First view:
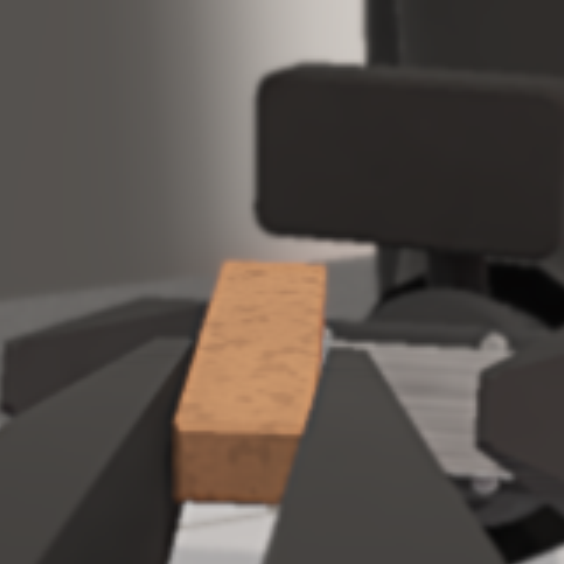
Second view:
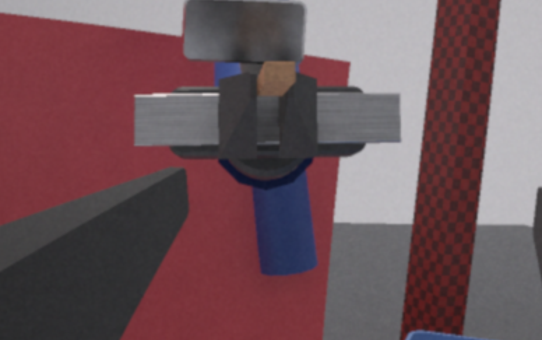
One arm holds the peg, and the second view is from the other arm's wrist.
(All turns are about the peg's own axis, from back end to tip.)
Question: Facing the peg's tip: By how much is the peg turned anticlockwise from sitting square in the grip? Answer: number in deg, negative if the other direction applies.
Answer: 0
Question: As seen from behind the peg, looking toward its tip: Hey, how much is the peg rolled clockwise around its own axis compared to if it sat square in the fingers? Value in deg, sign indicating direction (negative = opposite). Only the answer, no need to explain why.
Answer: 0
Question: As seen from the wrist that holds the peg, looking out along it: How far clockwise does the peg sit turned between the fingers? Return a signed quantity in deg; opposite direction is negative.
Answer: 0
